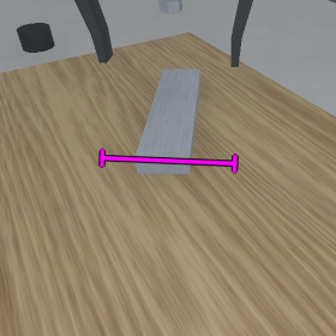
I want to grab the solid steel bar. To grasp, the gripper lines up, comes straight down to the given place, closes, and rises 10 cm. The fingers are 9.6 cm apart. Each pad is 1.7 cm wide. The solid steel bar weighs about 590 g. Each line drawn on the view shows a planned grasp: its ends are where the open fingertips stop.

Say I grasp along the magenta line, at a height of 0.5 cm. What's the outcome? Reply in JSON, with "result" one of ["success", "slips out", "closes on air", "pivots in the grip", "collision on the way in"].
{"result": "pivots in the grip"}
